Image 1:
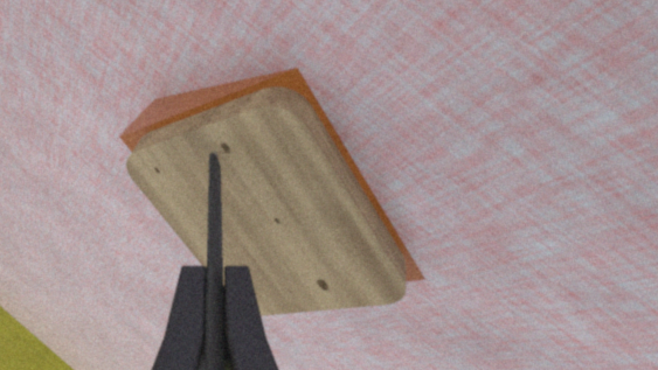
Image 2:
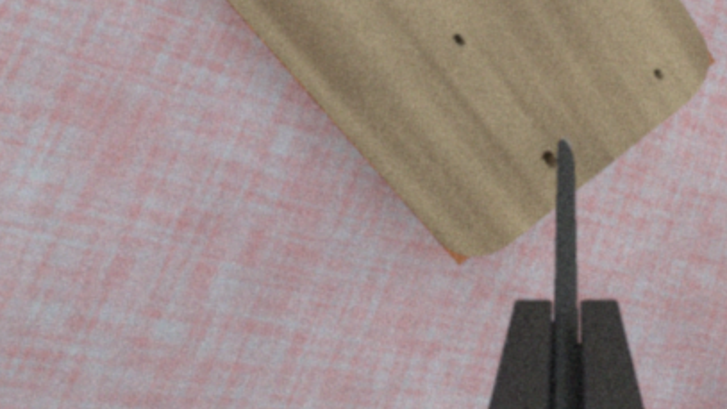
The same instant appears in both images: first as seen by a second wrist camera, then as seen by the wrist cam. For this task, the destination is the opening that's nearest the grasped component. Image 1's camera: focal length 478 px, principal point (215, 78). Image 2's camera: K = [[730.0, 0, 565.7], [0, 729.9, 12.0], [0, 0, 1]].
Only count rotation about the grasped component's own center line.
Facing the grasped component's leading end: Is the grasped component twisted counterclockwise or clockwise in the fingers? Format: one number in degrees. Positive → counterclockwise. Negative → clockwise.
-12
